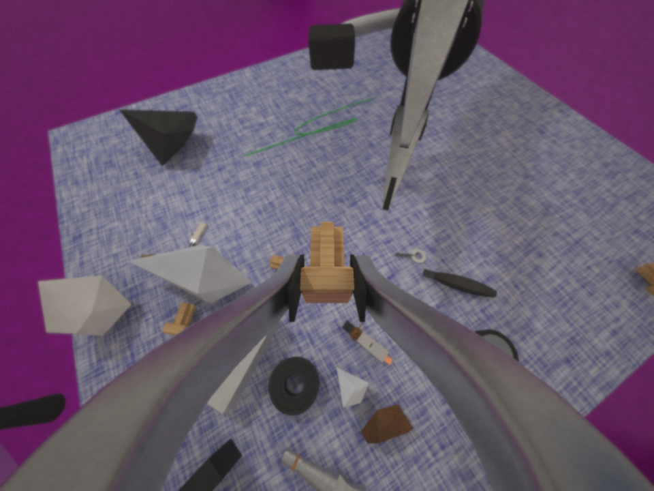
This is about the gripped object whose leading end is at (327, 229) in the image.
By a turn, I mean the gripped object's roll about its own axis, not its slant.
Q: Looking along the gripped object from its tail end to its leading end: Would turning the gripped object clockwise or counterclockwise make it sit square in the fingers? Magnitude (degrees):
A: 0°

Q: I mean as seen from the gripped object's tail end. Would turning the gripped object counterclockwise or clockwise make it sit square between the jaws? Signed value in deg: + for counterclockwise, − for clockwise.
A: 0
